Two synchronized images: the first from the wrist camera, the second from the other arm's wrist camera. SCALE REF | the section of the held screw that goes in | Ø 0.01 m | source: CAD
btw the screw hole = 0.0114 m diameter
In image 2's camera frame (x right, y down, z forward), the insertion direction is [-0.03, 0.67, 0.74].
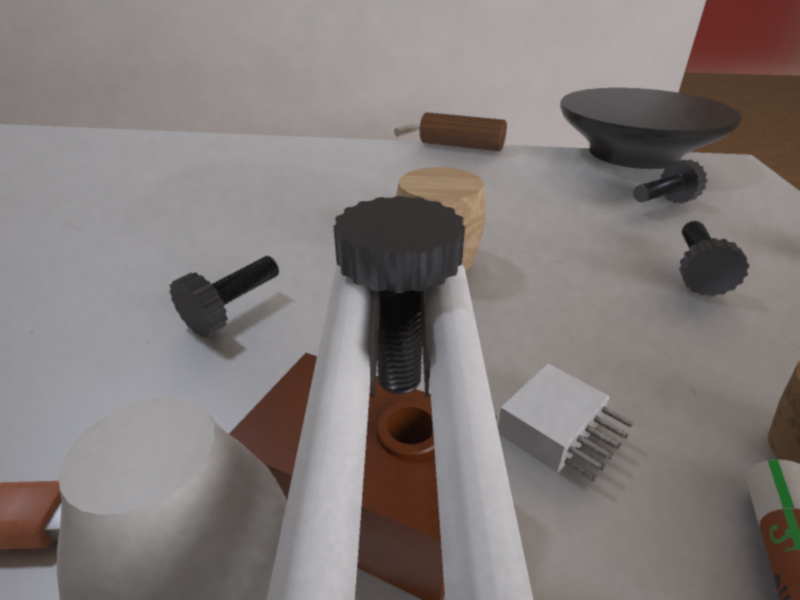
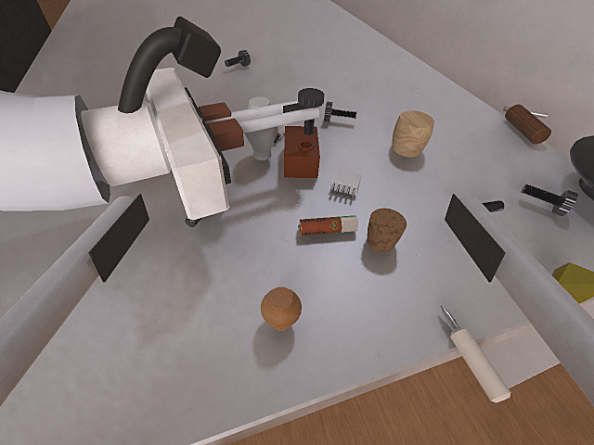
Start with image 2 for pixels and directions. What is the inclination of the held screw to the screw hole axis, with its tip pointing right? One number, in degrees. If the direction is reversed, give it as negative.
0

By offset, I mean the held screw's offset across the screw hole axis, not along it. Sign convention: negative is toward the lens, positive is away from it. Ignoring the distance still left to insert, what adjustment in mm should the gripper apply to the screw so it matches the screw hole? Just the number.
-4.0

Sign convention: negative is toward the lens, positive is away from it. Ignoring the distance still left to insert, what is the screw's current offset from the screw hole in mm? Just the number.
4.0

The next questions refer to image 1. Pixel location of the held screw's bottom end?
(399, 379)

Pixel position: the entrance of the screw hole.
(411, 425)

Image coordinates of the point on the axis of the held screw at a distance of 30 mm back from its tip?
(399, 266)

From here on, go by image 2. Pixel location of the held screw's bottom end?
(308, 132)

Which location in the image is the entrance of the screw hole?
(306, 144)

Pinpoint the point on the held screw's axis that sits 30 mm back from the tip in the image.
(310, 103)

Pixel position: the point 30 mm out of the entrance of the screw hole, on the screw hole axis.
(307, 117)

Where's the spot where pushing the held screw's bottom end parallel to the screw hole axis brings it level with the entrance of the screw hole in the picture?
(307, 142)

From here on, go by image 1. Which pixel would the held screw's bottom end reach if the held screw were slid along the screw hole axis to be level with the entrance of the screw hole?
(399, 413)

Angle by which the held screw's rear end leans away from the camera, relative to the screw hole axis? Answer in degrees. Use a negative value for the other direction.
0

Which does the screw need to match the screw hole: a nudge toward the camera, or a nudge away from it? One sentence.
It needs a nudge toward the camera.
